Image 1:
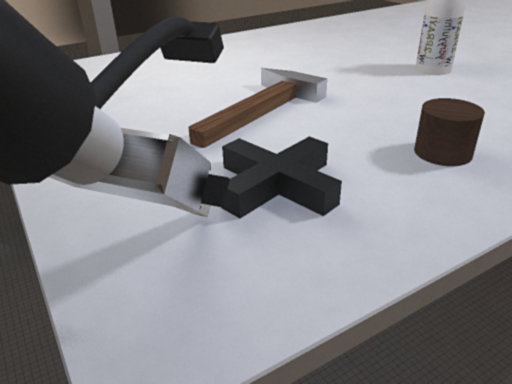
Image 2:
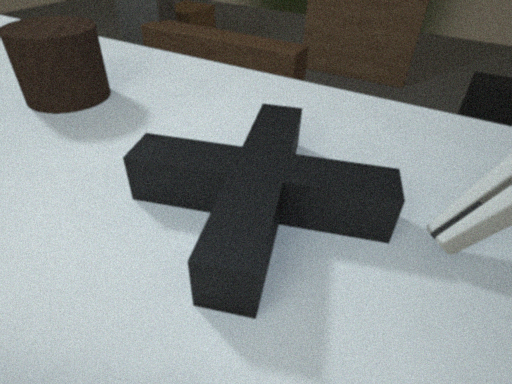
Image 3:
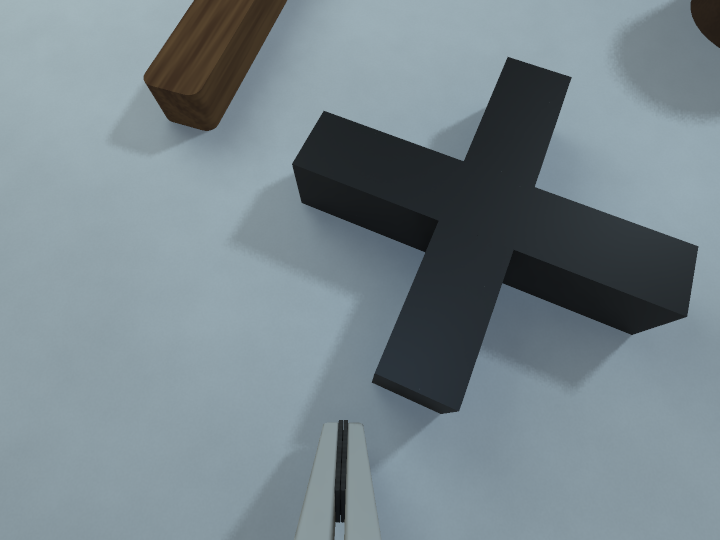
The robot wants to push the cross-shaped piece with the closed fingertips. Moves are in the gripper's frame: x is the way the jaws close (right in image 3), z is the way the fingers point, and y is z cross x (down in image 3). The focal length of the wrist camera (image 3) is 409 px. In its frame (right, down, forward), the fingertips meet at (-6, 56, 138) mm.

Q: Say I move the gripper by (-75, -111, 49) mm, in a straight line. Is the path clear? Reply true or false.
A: true

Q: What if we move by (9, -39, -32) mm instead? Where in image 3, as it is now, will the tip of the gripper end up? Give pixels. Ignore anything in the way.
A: (377, 415)

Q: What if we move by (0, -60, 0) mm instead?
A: (341, 272)
